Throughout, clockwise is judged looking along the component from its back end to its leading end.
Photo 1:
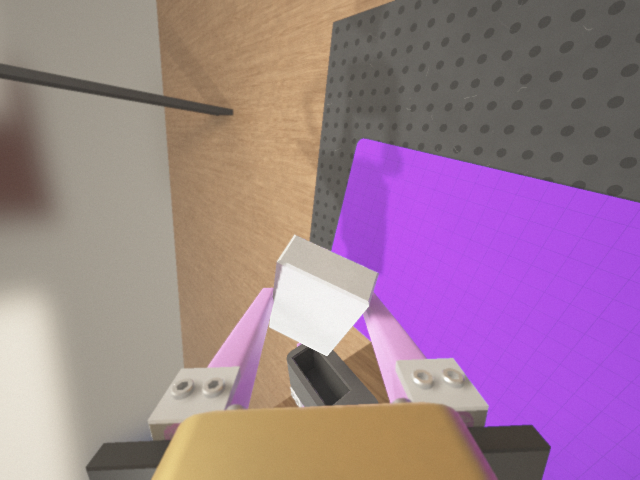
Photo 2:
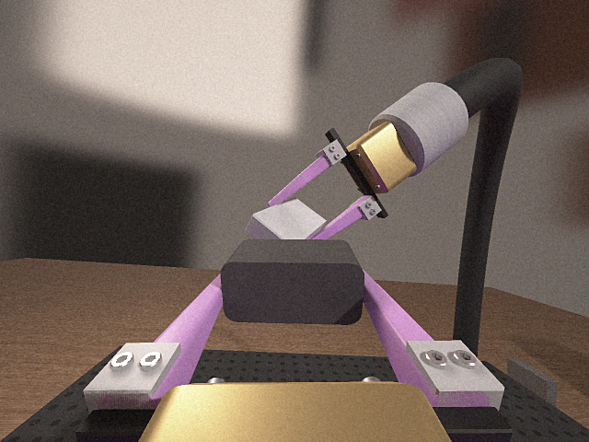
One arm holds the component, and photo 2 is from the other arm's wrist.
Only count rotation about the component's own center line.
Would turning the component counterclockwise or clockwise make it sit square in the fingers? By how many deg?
Counterclockwise, 25°
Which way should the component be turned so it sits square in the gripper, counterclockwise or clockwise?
Counterclockwise
